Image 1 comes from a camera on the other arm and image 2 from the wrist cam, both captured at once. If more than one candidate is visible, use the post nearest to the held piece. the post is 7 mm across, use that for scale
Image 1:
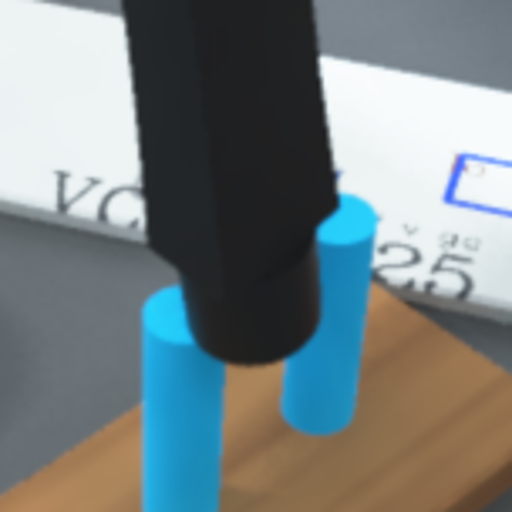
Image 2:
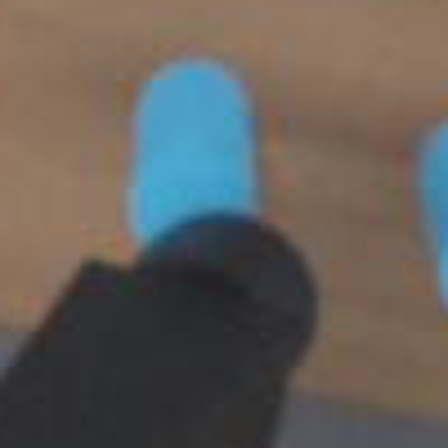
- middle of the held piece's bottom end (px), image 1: [254, 312]
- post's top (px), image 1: [185, 314]
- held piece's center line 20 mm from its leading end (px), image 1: [234, 147]
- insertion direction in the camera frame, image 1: [-0.01, 0.64, 0.77]
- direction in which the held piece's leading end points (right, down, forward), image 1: [0.11, 0.47, 0.88]
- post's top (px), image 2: [191, 205]
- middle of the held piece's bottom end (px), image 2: [224, 303]
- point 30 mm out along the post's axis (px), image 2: [188, 356]
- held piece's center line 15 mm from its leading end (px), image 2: [160, 380]
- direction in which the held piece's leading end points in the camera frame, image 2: [0.32, -0.32, 0.89]
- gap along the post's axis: 2 mm
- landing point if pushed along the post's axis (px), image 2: [224, 295]
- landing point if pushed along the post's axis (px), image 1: [253, 326]

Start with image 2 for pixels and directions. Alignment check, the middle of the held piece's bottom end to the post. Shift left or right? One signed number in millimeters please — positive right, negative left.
-2

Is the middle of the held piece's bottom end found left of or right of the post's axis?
right

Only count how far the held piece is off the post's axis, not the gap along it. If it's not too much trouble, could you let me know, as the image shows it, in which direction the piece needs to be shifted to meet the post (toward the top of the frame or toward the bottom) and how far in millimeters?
Toward the top of the frame, 5 mm

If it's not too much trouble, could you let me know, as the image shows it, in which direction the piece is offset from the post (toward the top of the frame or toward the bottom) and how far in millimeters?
Toward the bottom of the frame, 5 mm

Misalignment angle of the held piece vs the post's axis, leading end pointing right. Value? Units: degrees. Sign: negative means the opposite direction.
13

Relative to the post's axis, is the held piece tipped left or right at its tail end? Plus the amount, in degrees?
13° left

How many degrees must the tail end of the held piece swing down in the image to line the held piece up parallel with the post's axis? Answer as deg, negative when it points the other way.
-1
